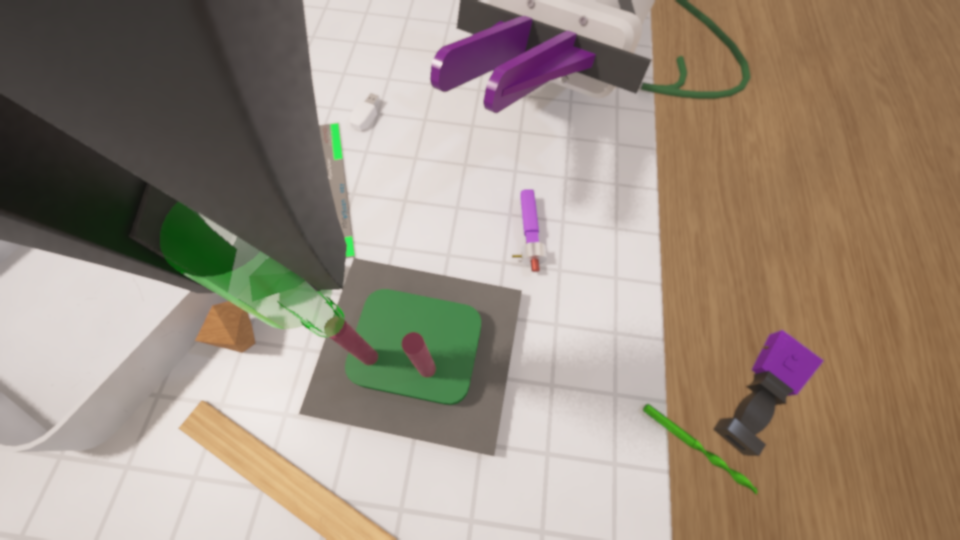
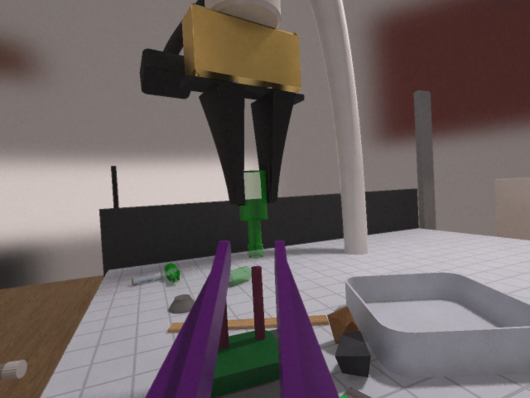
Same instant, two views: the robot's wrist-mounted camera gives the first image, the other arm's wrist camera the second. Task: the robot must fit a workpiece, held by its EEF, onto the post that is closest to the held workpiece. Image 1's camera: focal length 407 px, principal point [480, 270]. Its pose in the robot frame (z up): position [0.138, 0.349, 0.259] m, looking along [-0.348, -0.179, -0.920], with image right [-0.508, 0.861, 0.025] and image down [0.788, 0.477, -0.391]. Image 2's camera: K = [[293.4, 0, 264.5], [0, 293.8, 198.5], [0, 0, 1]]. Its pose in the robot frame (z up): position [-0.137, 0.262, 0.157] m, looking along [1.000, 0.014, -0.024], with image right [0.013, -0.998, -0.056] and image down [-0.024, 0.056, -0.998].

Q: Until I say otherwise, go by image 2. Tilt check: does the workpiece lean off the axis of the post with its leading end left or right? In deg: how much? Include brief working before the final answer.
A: Leading end at [255, 256]
50 mm back along its center line: [252, 201]
If it were straight, that would be at [252, 201]
The difference has a component of 0.2 px right
At about 1.11 px/mm, that's 0.2 / 1.11 = 0.2 mm
Its rear end leans asin(0.2 / 50) = 0° that way
So: 0 degrees
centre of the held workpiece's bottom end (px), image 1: [327, 320]
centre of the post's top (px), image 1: [335, 327]
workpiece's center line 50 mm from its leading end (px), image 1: [271, 272]
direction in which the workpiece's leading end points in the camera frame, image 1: [-0.02, 0.39, 0.92]
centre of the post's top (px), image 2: [256, 267]
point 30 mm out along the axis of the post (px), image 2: [254, 234]
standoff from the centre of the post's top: 9.7 mm
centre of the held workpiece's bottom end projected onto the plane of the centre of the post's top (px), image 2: [256, 267]
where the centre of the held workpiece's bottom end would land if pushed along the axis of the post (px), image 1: [334, 327]
